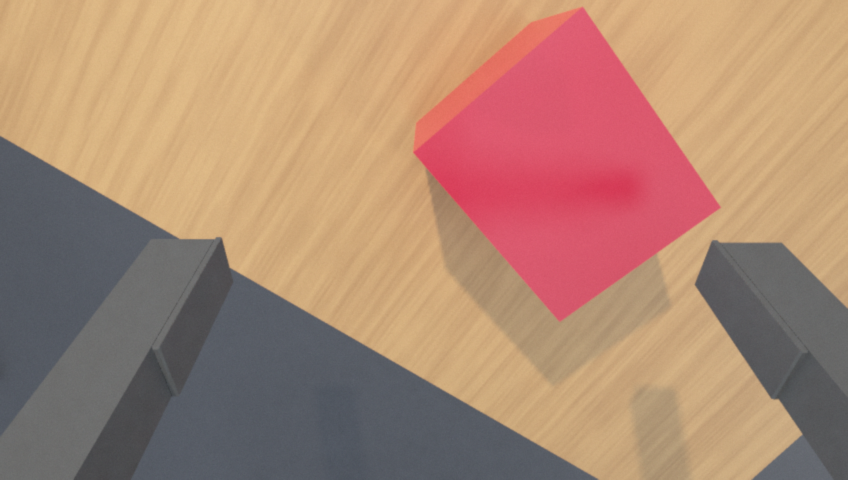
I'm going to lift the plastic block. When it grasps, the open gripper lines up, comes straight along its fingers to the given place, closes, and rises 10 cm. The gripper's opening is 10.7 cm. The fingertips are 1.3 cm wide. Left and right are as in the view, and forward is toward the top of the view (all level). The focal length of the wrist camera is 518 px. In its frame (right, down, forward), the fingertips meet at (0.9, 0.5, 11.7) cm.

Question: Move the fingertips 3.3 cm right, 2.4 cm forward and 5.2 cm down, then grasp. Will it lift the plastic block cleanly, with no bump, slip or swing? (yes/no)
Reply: yes
